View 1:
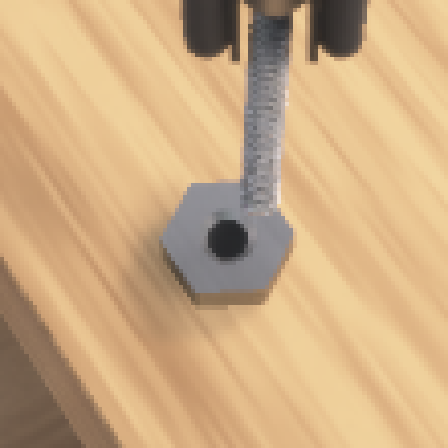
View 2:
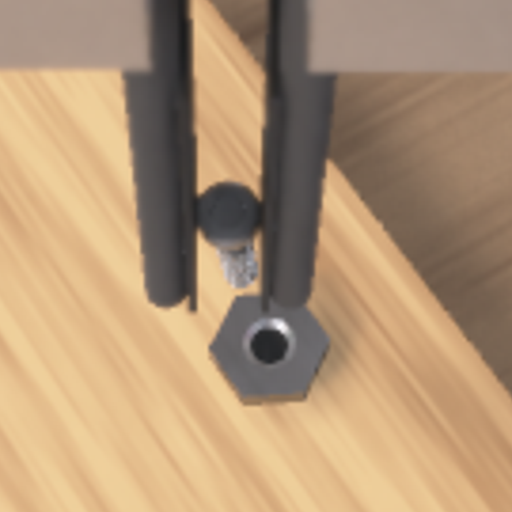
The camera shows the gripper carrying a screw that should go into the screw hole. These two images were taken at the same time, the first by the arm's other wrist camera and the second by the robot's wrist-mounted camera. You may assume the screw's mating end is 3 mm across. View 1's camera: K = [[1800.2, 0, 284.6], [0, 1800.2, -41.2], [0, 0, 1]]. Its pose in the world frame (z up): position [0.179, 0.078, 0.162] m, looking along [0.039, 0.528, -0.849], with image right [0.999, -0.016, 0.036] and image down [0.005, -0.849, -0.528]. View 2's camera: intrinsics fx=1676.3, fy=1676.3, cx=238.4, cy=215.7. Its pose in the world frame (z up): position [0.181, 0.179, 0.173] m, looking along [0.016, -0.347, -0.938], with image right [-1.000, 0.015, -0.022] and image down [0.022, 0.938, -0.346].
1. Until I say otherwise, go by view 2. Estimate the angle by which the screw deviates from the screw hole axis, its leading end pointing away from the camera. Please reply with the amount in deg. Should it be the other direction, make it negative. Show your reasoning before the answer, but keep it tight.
If it were straight, the screw would be seen about 18° from end-on
It's seen about 9° from end-on
Its upper end leans 18 - 9 = 9° towards the camera, so its leading end points away from the camera
Answer: 9
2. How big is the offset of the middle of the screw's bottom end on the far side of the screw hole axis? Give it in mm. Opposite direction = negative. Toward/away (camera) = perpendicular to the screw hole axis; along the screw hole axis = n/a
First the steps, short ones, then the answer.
View 2: leading end at [241, 271], screw hole at [269, 343]
View 1: leading end at [259, 200], screw hole at [227, 235]
Let g be the gap along the axis, d the offset away from view 2's camera, and s the offset to the right in view 2
s ≈ -2.2 mm
In view 2 it looks 6.1 mm out along the axis: 0.27 g + 0.96 d + 0.03 s = 6.1
In view 1 it looks 2.7 mm out along the axis: 0.39 g - 0.92 d - 0.04 s = 2.7
Solving: g = 13.1 mm, d = 2.7 mm
Answer: 2.7
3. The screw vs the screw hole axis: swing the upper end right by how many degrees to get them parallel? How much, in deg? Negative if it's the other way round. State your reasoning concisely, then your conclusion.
Leading end at [241, 271]
20 mm back along its center line: [231, 230]
If it were straight, that would be at [235, 186]
The difference has a component of 5.5 px left
At about 13.57 px/mm, that's 5.5 / 13.57 = 0.4 mm
Its upper end leans asin(0.4 / 20) = 1° that way, so its leading end points right
Answer: 1
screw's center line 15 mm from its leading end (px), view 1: [267, 79]
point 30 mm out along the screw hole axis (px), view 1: [231, 61]
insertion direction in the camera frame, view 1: [-0.04, 0.53, 0.85]
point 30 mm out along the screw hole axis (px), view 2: [267, 233]
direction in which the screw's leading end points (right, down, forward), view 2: [0.04, 0.19, 0.98]
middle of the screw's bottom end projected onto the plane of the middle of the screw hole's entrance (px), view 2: [244, 316]
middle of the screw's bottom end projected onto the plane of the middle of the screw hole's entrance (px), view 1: [255, 266]
